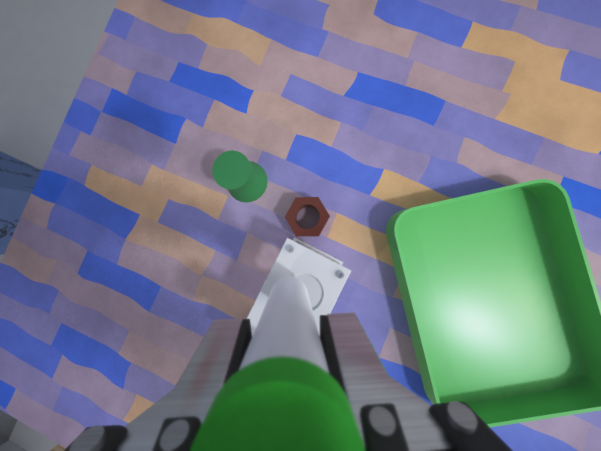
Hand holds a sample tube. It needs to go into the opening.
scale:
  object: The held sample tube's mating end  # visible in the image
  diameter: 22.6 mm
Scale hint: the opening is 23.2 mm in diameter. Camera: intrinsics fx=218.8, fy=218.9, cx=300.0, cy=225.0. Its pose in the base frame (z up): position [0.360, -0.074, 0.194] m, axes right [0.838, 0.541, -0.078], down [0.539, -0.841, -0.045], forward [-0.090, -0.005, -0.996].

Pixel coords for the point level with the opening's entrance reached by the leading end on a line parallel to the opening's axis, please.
(291, 290)
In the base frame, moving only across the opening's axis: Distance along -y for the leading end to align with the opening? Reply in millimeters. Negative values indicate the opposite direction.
-3.4
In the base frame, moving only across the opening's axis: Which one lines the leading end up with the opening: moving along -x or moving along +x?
+x
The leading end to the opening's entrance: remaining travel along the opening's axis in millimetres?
Hard to tell when looking along the axis: about 1 to 17 mm. A look from the side would help.
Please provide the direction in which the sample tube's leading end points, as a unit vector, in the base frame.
[-0.09, -0.07, -0.99]
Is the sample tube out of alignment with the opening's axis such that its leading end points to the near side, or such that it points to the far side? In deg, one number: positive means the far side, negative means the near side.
+3
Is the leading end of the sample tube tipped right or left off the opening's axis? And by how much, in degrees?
6° left
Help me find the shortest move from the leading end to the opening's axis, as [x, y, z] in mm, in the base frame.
[7.8, 3.4, 0.0]
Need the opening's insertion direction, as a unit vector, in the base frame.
[0.00, 0.00, -1.00]
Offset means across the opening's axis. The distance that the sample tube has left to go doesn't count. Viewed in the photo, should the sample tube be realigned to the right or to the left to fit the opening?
Right
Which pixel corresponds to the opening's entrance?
(304, 292)
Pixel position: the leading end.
(289, 294)
